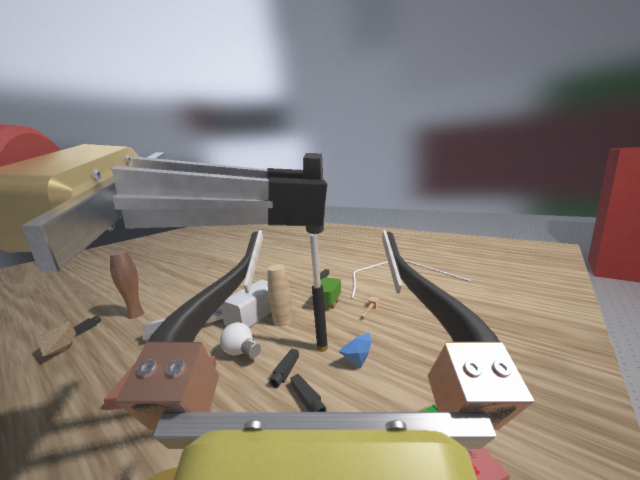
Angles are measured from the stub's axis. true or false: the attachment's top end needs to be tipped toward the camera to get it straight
false
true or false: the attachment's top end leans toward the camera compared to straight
true
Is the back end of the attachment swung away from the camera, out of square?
No
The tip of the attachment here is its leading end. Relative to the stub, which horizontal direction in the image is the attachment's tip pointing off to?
Left
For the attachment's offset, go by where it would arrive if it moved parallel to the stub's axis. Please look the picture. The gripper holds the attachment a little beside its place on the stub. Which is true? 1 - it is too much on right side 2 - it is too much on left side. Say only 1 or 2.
1
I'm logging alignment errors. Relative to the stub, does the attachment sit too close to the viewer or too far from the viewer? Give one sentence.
It sits too close to the viewer.
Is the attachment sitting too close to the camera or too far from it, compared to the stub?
Too close
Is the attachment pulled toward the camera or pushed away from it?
pulled
